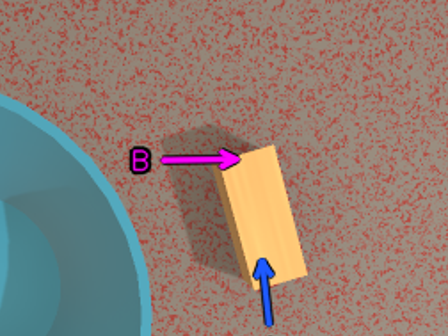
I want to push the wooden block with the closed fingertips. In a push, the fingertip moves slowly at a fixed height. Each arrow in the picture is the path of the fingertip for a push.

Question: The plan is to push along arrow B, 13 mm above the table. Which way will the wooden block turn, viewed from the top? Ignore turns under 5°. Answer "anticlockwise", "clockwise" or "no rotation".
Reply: clockwise
